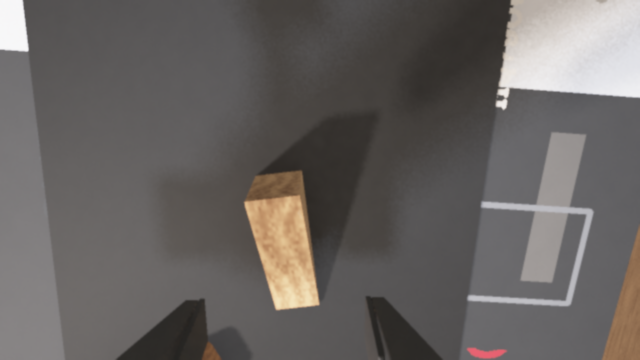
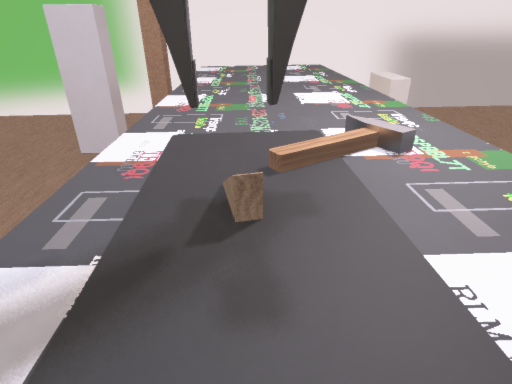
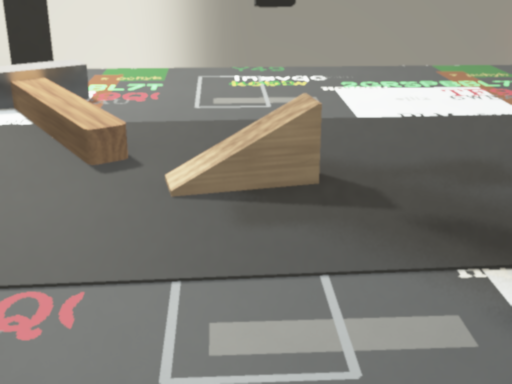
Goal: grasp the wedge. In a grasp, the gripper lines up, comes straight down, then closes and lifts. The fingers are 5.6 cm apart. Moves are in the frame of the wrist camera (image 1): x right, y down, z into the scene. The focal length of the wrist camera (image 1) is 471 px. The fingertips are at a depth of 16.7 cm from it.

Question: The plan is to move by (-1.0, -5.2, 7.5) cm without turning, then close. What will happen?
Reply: It's held firmly, and lifts cleanly.

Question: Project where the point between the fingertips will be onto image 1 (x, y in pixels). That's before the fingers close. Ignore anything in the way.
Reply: (276, 175)

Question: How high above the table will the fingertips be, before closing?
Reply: 0.7 cm
